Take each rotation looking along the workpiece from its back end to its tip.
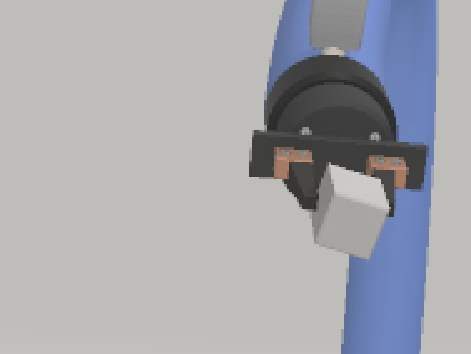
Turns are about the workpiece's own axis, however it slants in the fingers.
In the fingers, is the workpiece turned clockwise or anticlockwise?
anticlockwise

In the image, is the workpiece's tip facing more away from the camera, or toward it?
toward
